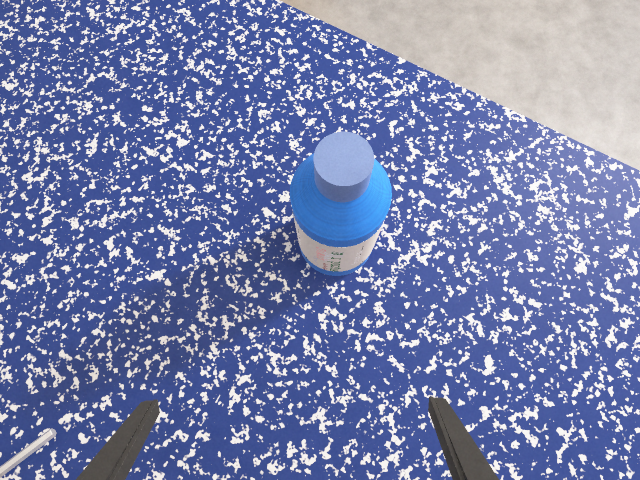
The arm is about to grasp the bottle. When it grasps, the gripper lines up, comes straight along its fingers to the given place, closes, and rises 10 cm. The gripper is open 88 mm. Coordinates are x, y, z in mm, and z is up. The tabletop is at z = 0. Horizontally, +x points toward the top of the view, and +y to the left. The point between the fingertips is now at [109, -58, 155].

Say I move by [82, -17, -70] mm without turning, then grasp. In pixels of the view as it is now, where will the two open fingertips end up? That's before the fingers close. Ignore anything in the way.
[255, 232] and [417, 230]

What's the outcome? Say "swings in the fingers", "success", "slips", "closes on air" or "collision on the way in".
slips

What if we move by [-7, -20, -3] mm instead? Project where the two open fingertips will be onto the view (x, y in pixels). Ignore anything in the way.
[220, 428] and [489, 425]
